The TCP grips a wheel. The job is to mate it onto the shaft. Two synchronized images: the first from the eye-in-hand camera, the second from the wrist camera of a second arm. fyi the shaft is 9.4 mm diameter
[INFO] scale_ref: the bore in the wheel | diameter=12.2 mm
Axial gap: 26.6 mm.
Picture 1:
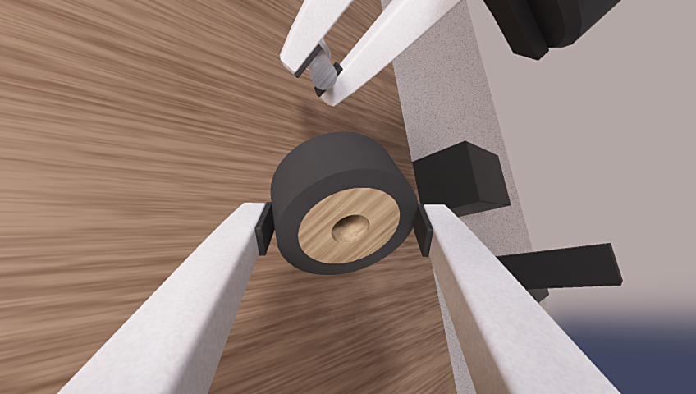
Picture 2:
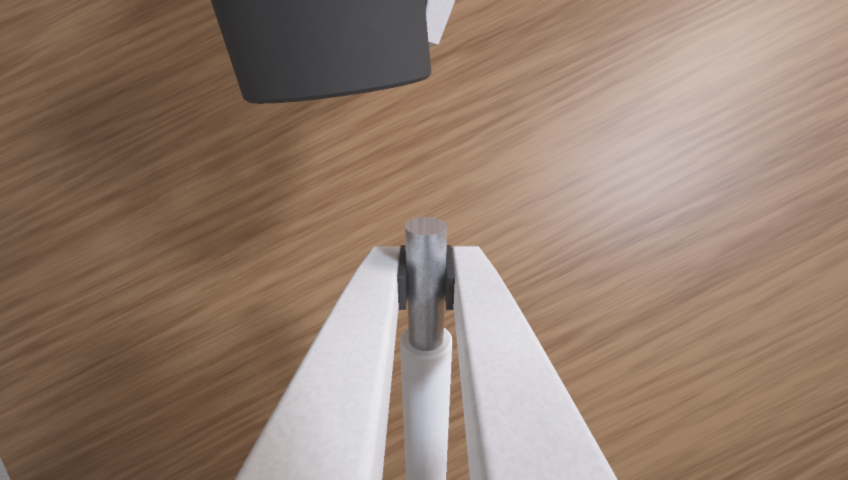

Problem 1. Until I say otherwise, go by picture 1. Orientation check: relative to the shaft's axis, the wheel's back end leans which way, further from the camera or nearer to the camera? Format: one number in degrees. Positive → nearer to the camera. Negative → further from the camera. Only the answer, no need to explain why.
-5
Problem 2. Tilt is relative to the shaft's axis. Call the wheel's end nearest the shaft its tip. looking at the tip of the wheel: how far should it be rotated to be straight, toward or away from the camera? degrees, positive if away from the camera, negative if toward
+5°
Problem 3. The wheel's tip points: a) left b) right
a
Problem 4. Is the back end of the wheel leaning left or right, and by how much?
Right, 4°
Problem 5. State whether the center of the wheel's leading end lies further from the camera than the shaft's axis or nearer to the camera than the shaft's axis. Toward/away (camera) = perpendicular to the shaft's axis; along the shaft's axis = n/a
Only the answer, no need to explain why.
Further
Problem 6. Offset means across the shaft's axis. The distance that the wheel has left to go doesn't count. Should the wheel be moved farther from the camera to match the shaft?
No
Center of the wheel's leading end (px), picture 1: (334, 187)
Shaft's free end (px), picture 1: (324, 76)
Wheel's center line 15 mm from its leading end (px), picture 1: (345, 215)
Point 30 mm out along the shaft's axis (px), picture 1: (337, 105)
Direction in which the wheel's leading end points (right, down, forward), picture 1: [-0.27, -0.64, 0.72]
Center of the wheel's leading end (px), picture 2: (341, 87)
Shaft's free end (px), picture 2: (426, 225)
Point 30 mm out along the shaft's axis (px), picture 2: (426, 78)
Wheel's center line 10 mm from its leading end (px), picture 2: (331, 40)
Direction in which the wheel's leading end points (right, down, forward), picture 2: [0.11, 0.87, 0.49]
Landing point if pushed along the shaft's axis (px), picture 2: (351, 191)
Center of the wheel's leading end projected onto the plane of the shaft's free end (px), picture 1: (325, 152)
